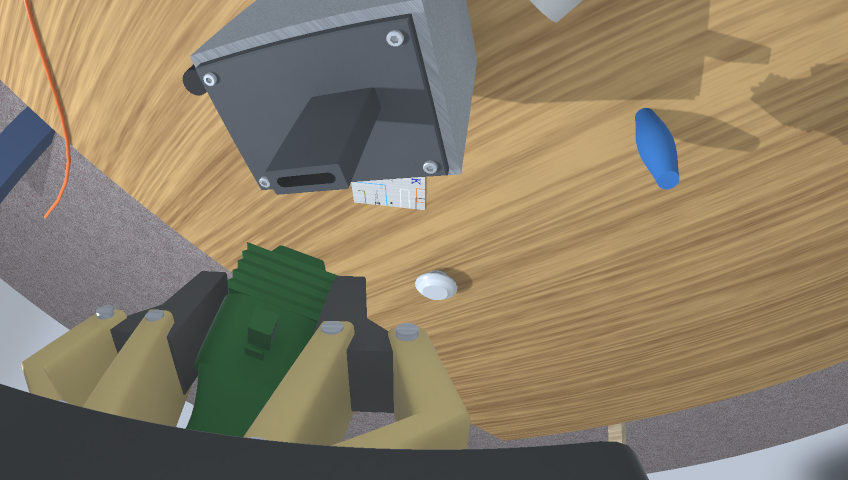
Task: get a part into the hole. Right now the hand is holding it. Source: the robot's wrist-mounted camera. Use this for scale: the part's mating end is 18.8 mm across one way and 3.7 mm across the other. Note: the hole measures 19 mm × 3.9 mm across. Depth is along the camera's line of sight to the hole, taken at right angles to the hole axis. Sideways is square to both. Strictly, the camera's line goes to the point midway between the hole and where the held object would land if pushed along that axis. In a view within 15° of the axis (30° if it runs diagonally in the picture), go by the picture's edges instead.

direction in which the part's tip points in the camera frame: [0.17, -0.73, 0.66]
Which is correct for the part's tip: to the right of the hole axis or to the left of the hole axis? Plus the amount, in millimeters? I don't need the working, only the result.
right, 7.8 mm
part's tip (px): x=301, y=255
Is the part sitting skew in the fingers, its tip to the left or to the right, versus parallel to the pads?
right
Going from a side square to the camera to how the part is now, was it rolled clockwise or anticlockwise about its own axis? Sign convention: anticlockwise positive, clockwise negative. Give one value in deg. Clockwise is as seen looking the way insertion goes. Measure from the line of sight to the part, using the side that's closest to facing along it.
7
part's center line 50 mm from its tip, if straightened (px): x=242, y=414
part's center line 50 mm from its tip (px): x=237, y=412
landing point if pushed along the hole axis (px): x=313, y=225
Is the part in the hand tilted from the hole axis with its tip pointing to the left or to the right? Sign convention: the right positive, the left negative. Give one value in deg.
1
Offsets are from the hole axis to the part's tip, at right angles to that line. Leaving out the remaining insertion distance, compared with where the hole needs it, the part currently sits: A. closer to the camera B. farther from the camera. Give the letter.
B
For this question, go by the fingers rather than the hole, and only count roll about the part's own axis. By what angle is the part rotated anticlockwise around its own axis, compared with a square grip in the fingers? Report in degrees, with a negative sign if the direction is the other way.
-18
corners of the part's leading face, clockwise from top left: x=279, y=244, x=324, y=260, x=323, y=266, x=278, y=249
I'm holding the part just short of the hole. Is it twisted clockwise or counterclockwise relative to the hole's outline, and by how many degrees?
Clockwise, 31 degrees.
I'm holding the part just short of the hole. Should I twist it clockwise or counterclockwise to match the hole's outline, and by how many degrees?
Counterclockwise, 31 degrees.
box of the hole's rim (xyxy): [275, 172, 337, 187]
